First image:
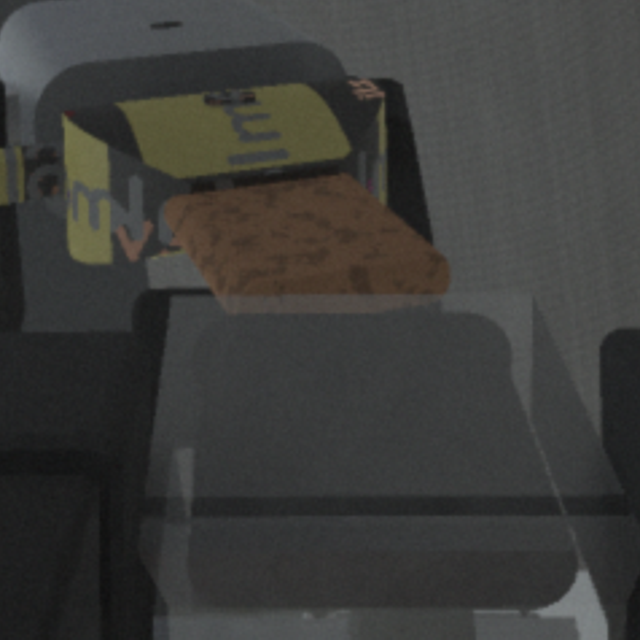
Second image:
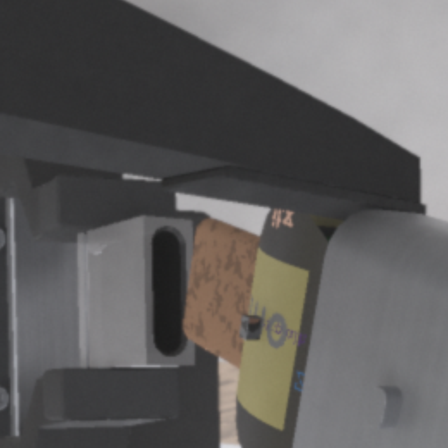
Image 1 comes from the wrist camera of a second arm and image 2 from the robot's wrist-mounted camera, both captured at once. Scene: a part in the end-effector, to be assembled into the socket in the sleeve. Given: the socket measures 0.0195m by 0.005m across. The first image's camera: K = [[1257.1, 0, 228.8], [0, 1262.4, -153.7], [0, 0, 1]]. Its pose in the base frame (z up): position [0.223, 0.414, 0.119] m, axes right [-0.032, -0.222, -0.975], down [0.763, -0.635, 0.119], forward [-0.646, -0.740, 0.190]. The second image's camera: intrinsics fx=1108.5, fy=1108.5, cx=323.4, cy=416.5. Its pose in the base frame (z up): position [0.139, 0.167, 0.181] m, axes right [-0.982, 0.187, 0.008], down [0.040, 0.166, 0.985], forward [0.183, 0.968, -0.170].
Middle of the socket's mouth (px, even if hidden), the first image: (352, 358)
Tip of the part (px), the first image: (346, 293)
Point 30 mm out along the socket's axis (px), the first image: (326, 180)
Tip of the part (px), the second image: (200, 279)
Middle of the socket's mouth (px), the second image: (169, 291)
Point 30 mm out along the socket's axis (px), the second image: (276, 274)
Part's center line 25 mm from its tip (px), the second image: (288, 322)
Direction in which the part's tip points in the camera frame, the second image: [-0.54, -0.32, 0.77]
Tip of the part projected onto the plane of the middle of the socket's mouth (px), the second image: (154, 286)
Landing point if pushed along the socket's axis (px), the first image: (362, 396)
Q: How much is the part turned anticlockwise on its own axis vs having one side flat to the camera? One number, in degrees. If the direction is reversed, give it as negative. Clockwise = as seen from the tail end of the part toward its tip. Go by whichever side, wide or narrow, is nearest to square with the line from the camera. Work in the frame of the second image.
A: 20
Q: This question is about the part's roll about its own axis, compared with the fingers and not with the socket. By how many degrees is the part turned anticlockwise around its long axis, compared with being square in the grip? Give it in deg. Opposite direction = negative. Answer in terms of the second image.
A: 0
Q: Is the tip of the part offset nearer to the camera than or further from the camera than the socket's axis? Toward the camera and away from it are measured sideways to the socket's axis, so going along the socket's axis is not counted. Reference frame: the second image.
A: Nearer
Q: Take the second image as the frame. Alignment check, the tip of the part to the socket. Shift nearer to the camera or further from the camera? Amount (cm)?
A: 0.25 cm further
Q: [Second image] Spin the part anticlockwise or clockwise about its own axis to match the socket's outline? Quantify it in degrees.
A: 0°
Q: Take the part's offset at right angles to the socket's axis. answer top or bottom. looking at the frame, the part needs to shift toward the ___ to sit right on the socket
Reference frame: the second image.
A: bottom
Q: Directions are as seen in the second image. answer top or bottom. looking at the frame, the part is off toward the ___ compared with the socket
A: top
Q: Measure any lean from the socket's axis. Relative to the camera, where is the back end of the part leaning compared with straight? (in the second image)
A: Toward the camera
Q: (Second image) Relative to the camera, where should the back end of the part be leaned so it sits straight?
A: Away from the camera
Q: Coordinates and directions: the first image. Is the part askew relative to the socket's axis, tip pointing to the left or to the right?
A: Right
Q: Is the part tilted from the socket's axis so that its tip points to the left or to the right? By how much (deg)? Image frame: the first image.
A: 18° right
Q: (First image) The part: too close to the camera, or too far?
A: Too far
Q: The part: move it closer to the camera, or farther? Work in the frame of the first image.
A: Closer
